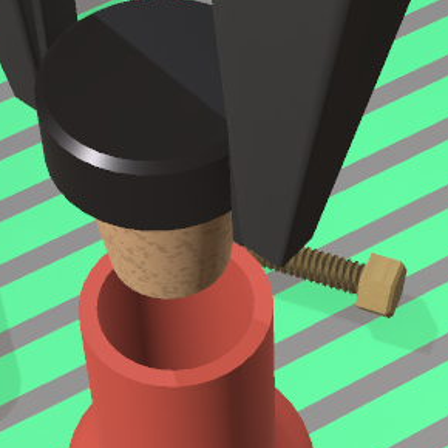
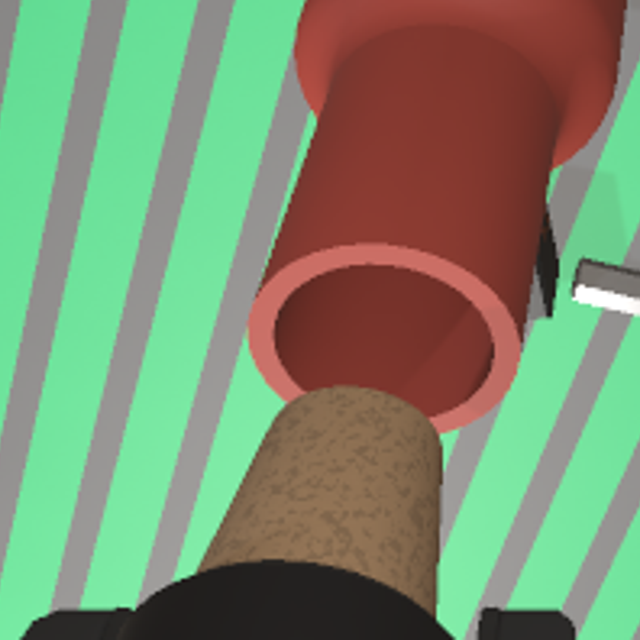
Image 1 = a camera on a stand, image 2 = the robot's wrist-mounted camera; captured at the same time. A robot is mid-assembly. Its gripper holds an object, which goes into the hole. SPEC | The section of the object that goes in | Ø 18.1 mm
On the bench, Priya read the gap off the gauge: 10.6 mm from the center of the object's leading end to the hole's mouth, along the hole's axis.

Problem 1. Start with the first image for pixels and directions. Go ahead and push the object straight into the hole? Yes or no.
Yes. It's lined up and straight, so push it straight in.
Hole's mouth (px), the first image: [175, 303]
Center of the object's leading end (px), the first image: [170, 249]
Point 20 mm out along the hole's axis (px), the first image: [166, 199]
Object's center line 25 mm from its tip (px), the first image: [157, 104]
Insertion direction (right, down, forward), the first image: [0.06, 0.67, 0.74]
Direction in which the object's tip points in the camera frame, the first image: [0.06, 0.67, 0.74]
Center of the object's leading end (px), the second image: [355, 447]
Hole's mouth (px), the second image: [384, 345]
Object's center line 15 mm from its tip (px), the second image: [310, 621]
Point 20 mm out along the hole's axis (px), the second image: [330, 553]
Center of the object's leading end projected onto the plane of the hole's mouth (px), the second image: [382, 344]
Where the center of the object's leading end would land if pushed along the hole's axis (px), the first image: [175, 302]
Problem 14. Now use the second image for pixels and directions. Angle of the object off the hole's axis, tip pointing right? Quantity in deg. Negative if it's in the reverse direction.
0.2
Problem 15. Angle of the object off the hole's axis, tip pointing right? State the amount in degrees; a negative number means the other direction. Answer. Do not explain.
0.2
